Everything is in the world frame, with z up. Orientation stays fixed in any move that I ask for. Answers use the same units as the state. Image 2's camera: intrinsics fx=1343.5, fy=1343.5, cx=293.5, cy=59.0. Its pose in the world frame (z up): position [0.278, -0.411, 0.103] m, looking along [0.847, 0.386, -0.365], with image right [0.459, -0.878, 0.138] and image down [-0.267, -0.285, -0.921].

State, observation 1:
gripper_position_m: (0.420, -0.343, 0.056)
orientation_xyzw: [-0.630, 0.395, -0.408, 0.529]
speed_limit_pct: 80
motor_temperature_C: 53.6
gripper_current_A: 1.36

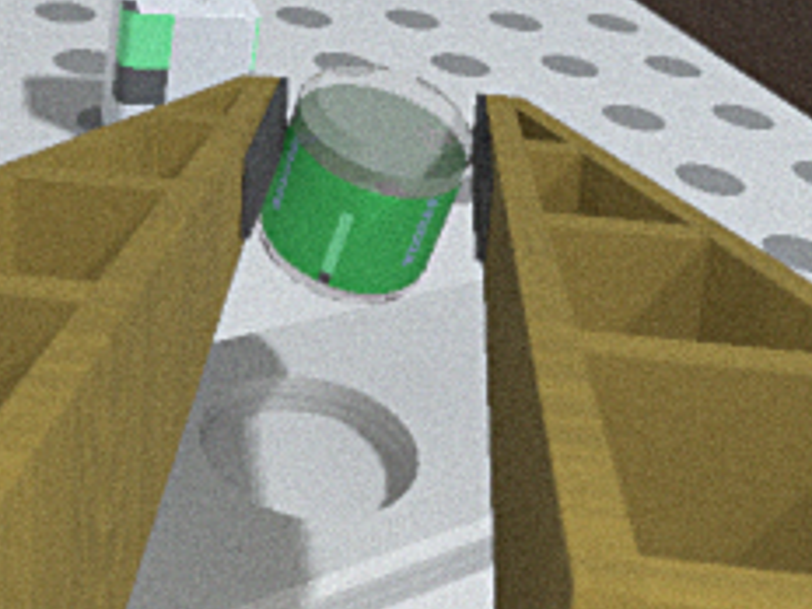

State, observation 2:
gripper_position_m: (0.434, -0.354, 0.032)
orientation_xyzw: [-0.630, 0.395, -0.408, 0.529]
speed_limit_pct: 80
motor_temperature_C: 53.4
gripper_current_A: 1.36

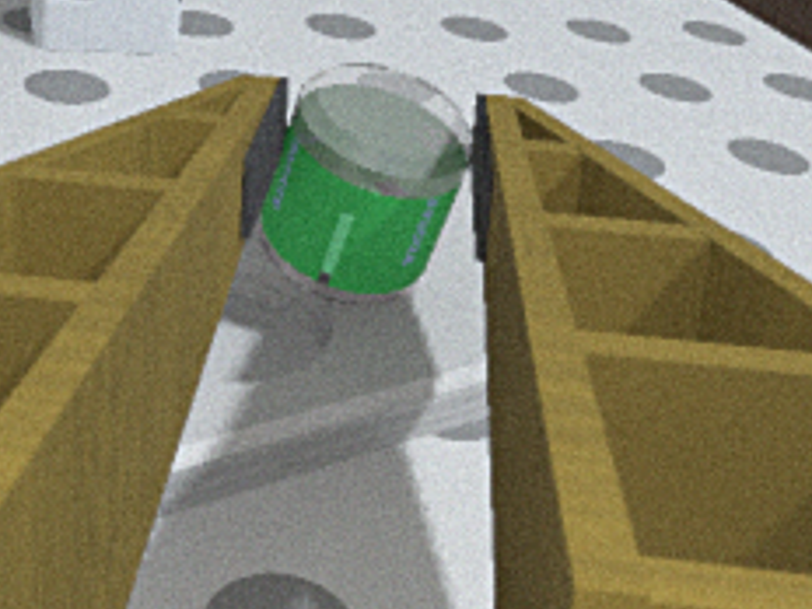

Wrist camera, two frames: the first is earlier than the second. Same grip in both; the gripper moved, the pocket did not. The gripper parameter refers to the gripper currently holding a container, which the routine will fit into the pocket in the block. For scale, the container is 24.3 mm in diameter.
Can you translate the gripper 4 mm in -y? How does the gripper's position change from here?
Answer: (0.000, -0.004, 0.000)
